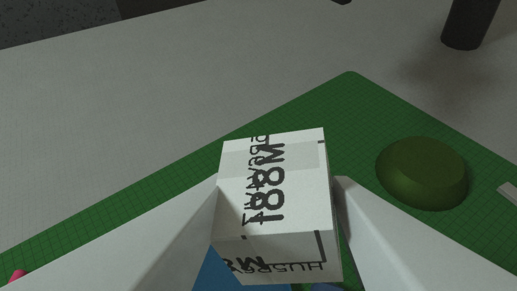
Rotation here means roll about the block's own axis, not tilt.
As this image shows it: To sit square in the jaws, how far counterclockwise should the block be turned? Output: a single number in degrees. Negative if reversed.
-13
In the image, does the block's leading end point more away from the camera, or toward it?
away
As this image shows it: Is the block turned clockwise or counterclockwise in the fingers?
counterclockwise
